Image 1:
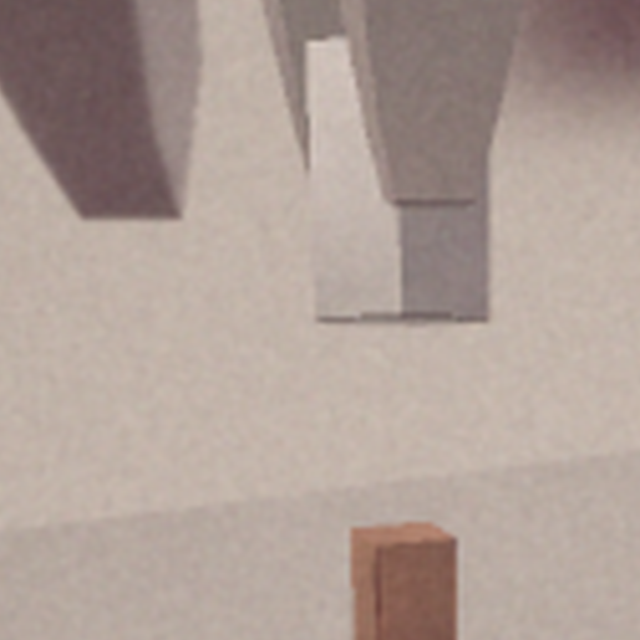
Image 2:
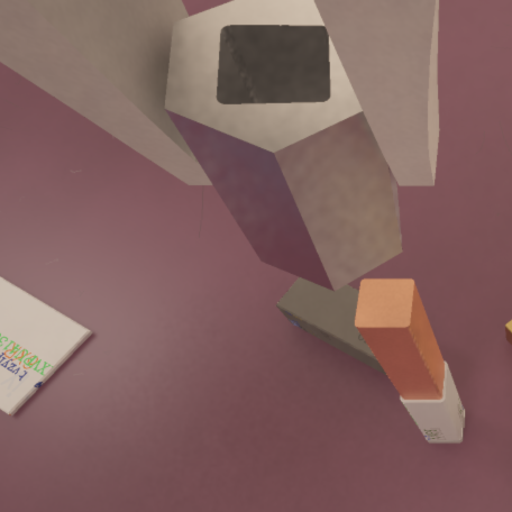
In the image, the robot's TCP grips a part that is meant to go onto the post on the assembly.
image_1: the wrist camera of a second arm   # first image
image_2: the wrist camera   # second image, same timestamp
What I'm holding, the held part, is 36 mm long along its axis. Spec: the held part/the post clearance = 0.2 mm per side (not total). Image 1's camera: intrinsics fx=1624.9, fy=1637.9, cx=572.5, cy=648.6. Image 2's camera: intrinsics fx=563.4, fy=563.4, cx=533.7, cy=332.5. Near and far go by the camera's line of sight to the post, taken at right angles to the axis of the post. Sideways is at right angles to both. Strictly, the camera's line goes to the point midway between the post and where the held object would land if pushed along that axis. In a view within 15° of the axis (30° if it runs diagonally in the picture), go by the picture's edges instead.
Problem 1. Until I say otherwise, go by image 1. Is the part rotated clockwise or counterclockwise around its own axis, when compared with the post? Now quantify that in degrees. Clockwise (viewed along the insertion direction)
Counterclockwise, 9.1°

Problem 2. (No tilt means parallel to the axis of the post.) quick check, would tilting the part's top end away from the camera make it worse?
yes

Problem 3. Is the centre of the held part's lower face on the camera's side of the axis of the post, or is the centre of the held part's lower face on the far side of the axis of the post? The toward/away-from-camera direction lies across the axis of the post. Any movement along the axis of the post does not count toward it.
Camera's side

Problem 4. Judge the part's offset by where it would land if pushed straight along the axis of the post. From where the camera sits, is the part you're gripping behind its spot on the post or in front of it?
In front
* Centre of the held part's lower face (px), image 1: (404, 321)
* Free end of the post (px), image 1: (402, 533)
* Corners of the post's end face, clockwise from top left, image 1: (348, 528), (427, 521), (457, 538), (375, 545)
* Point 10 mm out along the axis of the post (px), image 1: (400, 465)
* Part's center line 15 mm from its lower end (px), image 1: (402, 211)
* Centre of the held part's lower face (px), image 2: (332, 224)
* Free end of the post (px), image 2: (384, 302)
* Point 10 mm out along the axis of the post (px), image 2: (374, 280)
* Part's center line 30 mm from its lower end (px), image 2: (288, 100)
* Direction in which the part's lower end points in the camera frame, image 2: [-0.13, 0.38, 0.92]
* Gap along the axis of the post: 3.1 cm
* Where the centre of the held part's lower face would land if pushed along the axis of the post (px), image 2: (375, 303)
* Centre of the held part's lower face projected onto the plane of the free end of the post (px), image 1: (409, 536)

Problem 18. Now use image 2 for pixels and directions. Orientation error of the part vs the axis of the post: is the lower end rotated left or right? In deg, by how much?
Left, 4.9°

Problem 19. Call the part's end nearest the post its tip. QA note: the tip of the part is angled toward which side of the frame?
Left
